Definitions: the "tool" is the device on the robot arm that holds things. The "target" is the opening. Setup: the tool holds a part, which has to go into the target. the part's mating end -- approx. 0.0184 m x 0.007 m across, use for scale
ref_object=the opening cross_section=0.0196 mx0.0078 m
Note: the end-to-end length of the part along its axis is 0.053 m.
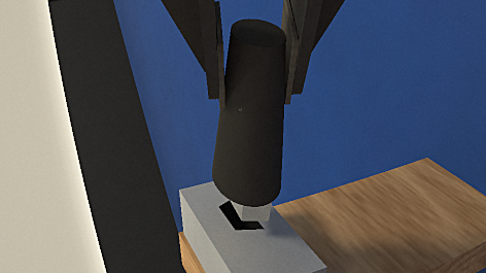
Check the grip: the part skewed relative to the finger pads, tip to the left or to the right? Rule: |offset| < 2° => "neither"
Left
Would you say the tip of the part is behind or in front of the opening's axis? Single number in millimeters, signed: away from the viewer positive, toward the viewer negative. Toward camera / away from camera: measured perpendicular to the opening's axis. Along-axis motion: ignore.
-4.2
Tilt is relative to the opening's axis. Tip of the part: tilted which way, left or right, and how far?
5° to the left
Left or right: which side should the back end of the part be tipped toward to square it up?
Left
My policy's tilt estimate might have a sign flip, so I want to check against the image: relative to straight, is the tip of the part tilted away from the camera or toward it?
The tip is tilted away from the camera.
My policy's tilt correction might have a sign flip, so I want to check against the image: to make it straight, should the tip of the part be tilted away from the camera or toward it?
The tip should be tilted toward the camera.
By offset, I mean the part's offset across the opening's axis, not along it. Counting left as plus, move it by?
1.6 mm
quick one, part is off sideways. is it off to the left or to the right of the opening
to the right
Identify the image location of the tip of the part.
(243, 203)
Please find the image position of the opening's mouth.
(238, 214)
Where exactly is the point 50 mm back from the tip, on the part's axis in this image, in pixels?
(257, 45)
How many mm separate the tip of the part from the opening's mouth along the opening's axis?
7.1 mm
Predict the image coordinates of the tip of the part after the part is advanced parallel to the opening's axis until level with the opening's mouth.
(244, 222)
